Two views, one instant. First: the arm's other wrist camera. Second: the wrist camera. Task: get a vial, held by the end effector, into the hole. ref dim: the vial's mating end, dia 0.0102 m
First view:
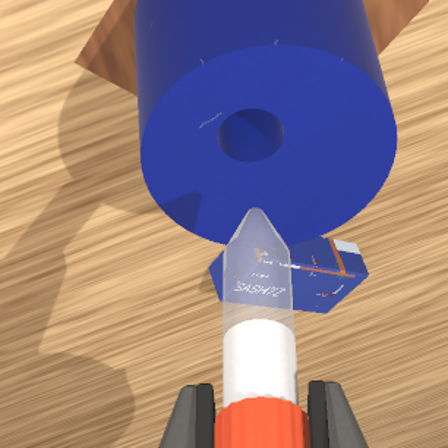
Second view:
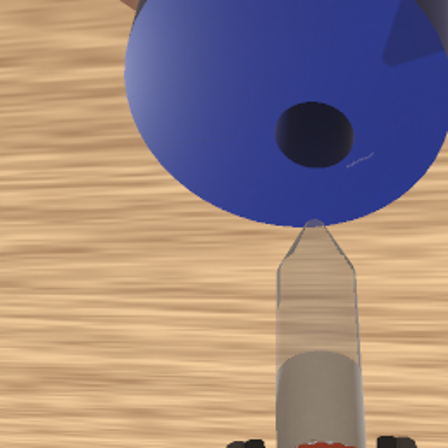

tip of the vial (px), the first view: [255, 213]
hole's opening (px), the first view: [250, 136]
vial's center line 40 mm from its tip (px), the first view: [261, 429]
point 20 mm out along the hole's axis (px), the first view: [263, 223]
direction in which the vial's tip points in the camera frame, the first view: [-0.05, -0.85, 0.53]
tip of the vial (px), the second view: [314, 226]
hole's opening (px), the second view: [314, 136]
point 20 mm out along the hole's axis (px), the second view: [305, 235]
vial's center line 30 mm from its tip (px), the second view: [320, 409]
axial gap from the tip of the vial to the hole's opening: 18.0 mm
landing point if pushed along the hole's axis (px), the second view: [321, 138]
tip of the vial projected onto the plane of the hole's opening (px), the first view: [244, 135]
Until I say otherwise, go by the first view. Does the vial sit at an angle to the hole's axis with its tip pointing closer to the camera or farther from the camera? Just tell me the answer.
farther
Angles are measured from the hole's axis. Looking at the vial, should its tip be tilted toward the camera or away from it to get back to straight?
toward
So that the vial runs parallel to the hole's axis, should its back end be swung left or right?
right
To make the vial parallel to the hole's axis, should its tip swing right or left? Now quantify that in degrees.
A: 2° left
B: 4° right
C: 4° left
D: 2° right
C
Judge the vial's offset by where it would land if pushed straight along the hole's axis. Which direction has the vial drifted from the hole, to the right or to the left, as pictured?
It has drifted to the left.
